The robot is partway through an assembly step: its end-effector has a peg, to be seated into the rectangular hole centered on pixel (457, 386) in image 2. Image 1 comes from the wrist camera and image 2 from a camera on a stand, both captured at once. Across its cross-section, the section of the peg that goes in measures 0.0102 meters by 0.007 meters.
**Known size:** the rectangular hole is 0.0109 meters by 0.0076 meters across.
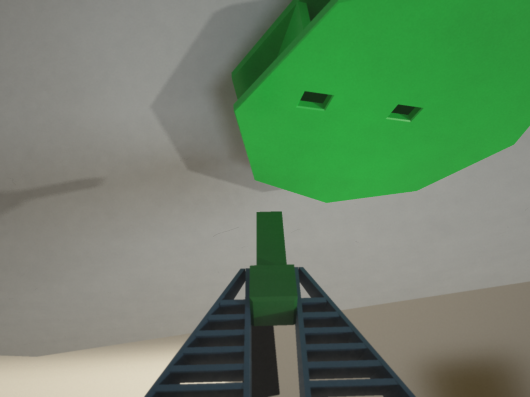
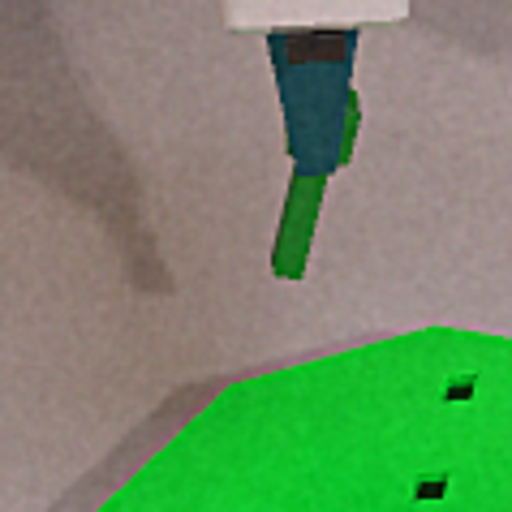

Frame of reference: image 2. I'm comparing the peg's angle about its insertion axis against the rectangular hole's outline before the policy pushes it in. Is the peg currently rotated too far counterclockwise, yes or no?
Yes.
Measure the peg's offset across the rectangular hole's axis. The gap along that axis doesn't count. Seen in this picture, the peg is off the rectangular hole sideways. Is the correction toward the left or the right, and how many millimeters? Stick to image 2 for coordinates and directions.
Toward the right, 32.2 mm
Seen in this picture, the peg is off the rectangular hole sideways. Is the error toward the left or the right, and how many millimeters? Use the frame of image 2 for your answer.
Toward the left, 32.2 mm
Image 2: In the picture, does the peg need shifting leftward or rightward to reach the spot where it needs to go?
It needs shifting rightward.
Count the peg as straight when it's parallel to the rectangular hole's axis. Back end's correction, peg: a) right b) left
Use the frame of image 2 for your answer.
b
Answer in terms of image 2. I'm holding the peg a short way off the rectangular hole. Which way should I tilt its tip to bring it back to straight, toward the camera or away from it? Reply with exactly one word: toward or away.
away
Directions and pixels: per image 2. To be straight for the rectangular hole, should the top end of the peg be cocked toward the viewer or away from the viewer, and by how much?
Toward the viewer, 2.2°
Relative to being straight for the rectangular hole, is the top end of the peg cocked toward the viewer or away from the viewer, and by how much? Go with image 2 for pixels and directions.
Away from the viewer, 2.2°
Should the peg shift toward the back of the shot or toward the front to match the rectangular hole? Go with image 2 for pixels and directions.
Toward the front
